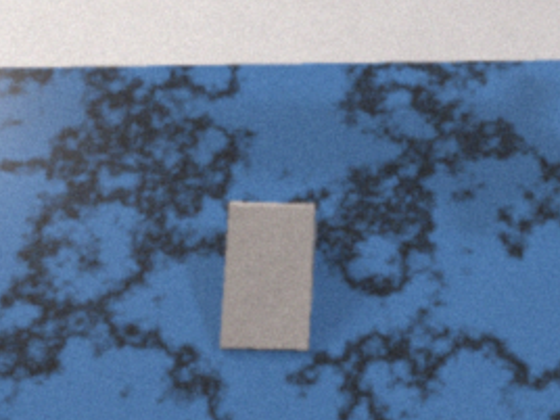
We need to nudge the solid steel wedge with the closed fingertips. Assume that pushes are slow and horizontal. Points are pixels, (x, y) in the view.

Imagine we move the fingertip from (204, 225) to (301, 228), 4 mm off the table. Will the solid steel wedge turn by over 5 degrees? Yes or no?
Yes

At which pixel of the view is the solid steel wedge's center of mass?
(270, 263)

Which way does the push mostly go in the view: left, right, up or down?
right
